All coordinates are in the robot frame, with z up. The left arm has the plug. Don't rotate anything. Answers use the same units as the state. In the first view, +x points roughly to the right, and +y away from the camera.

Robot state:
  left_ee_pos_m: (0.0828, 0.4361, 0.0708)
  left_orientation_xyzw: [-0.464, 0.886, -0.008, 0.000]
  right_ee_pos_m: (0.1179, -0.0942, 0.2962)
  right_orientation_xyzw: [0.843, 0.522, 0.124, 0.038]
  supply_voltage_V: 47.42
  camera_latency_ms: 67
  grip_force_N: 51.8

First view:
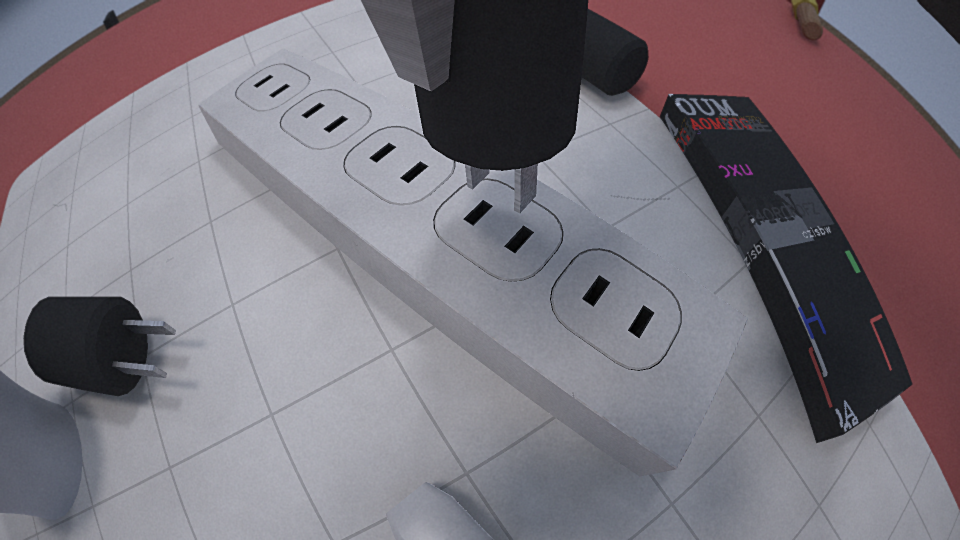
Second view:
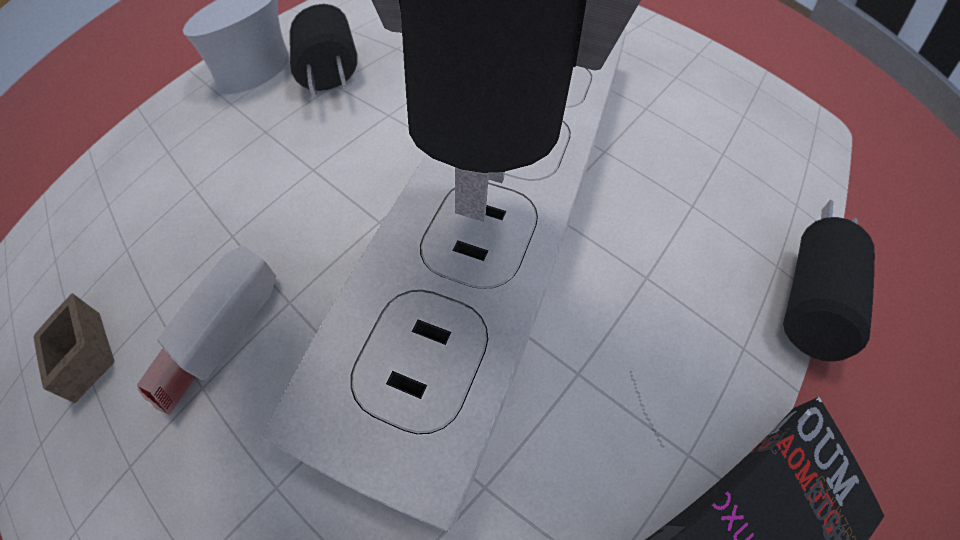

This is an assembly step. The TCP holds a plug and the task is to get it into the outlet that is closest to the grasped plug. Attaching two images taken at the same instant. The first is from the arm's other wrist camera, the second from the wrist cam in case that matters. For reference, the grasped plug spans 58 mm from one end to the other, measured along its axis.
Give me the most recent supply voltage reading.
47.42 V
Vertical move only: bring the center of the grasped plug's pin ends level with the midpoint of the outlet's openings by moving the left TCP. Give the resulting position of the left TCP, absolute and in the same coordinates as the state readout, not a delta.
(0.0828, 0.4361, 0.0582)
